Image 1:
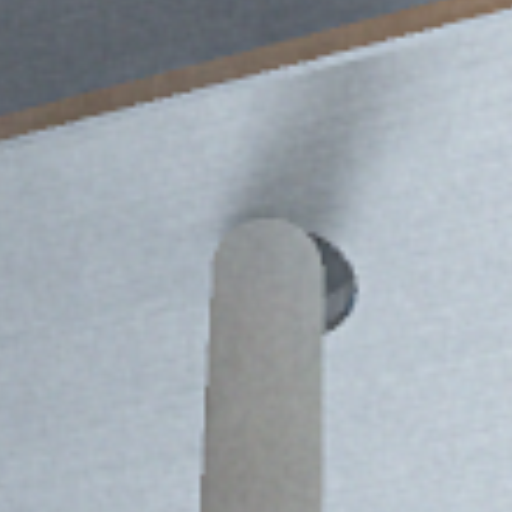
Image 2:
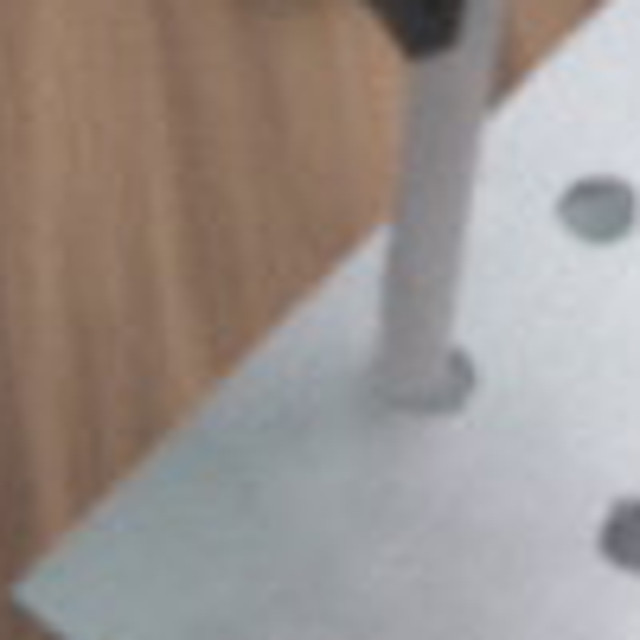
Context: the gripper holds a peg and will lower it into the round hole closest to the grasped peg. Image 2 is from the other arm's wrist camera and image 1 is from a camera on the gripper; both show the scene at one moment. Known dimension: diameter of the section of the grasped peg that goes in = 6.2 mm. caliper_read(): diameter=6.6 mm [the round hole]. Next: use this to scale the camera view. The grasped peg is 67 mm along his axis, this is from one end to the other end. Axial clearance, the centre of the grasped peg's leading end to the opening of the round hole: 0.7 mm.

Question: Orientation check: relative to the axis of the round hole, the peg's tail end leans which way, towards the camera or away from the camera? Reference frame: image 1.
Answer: towards
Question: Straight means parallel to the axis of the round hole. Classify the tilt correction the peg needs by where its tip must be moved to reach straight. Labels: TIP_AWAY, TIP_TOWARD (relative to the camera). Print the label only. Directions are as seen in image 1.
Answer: TIP_TOWARD
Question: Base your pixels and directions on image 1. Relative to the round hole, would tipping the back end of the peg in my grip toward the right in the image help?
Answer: No
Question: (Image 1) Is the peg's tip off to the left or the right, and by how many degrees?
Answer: The left, 7°
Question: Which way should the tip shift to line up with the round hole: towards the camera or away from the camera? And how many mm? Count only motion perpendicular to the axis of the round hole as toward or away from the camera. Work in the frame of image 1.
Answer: 1 mm away
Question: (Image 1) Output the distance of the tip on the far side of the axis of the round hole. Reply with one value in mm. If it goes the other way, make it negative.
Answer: -1
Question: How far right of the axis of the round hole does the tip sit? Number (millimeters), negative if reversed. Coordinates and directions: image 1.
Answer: -2
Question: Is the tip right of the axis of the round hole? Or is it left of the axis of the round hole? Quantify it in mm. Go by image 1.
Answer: 2 mm left
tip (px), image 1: [267, 267]
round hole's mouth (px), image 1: [292, 284]
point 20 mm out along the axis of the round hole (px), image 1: [236, 499]
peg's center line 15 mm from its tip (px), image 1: [264, 403]
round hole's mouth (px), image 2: [431, 378]
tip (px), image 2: [408, 367]
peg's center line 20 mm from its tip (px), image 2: [431, 205]
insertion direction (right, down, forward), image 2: [0.03, 0.49, 0.87]
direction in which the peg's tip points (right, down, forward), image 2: [-0.05, 0.62, 0.78]
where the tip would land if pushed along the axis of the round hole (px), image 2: [408, 371]
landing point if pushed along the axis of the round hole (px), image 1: [269, 261]
